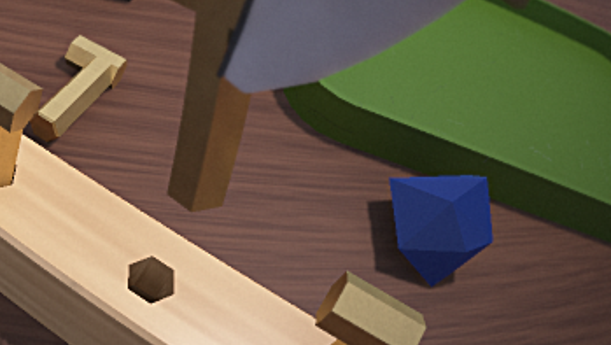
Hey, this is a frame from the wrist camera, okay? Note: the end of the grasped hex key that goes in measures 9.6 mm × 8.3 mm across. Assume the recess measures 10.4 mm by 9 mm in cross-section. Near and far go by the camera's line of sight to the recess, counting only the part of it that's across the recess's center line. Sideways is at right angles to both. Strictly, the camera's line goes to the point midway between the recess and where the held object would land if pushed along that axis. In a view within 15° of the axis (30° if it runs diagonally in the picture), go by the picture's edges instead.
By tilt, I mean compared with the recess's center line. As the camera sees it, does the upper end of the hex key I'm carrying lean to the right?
No

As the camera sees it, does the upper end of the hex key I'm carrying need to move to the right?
Yes

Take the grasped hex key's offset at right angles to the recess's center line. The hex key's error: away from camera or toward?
Toward the camera.

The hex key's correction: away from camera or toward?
Away from the camera.

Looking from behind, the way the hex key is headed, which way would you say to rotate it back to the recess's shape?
Counterclockwise.

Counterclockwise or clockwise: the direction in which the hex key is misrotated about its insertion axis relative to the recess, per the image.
clockwise

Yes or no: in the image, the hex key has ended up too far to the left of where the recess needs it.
Yes

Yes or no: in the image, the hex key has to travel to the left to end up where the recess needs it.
No
